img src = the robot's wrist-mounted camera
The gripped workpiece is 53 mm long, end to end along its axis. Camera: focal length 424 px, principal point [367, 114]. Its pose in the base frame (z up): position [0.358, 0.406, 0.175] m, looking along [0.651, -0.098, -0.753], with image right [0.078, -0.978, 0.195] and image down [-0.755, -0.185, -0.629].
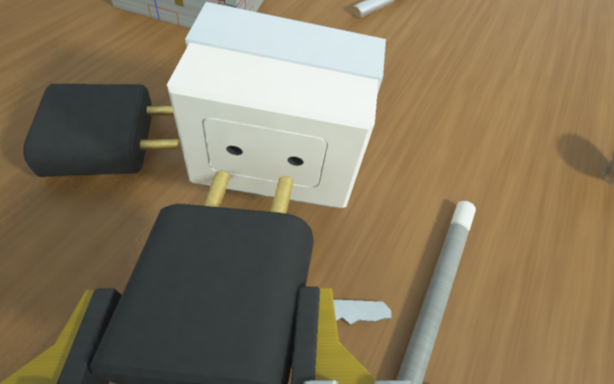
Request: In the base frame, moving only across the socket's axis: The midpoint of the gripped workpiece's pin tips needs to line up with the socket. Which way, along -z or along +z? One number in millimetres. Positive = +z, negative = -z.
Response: -1.6

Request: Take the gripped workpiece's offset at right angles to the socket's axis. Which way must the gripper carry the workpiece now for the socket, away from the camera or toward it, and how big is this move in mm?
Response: Away from the camera, 1.4 mm.

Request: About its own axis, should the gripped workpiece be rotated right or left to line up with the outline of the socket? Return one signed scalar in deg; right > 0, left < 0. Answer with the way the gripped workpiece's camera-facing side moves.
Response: 10

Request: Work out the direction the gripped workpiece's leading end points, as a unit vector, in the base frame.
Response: [1.00, -0.01, 0.00]

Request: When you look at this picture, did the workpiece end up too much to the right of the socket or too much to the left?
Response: left

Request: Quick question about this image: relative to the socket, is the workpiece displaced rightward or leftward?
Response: It's displaced leftward.

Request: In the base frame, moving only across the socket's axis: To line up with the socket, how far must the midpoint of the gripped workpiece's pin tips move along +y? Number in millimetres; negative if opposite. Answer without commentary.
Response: -1.0

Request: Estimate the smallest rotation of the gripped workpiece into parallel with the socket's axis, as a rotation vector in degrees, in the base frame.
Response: [0, 0, 1]

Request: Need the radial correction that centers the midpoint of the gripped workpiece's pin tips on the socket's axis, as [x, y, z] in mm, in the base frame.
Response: [0.0, -1.0, -1.6]

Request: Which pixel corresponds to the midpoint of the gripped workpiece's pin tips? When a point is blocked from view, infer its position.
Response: [254, 176]

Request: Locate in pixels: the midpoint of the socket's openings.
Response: [265, 155]

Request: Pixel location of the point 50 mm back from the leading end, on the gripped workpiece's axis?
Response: [195, 370]

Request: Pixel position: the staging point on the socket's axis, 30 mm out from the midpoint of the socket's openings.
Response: [238, 248]

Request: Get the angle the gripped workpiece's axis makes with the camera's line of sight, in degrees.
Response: 60°

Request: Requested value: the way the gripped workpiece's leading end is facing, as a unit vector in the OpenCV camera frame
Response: [0.09, -0.75, 0.65]

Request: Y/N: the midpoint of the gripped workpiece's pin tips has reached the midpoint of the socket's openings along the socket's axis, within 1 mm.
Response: no

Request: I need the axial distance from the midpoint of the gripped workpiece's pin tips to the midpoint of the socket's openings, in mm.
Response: 8.7 mm

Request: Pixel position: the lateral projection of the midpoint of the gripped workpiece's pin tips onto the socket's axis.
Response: [258, 179]

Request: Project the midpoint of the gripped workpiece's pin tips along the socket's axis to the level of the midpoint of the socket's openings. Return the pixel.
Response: [261, 152]

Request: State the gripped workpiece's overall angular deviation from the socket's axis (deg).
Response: 1°
